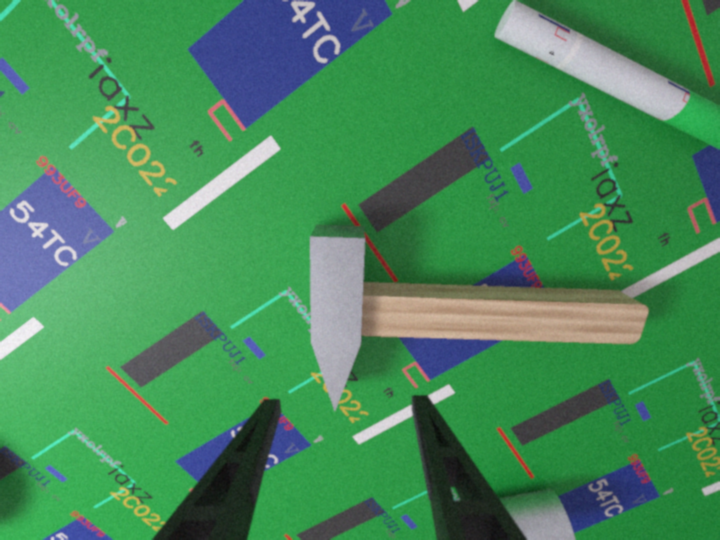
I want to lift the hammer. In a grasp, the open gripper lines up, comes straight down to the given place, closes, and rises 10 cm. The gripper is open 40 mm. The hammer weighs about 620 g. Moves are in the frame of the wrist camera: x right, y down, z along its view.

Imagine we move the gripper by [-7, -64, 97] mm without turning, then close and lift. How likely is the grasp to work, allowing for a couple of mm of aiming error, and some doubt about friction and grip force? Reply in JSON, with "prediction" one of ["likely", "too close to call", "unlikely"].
{"prediction": "too close to call"}
